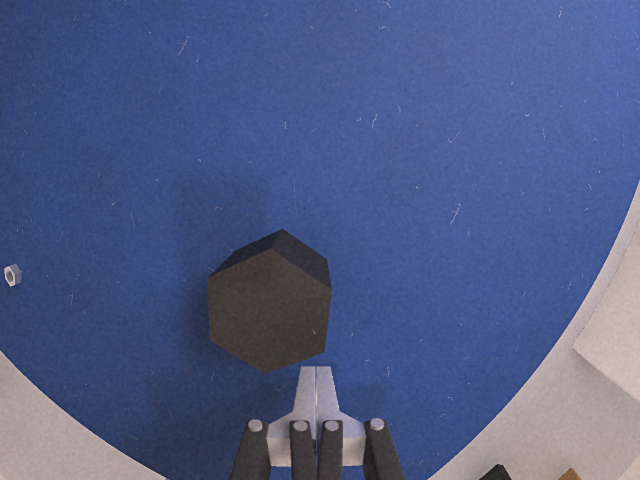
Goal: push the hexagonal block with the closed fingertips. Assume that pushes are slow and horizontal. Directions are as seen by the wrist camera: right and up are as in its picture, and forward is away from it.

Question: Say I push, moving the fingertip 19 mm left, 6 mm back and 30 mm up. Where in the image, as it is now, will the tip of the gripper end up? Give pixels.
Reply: (269, 320)

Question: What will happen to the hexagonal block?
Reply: It slides, and turns clockwise by about 25° (seen from above).

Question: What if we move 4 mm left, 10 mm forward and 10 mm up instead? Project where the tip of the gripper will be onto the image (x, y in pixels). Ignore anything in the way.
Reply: (307, 351)

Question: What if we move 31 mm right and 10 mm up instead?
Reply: (384, 358)

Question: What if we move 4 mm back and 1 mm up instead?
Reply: (315, 382)

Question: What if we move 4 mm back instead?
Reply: (315, 384)

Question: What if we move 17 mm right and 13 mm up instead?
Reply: (354, 354)

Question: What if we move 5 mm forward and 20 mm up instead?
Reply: (315, 335)
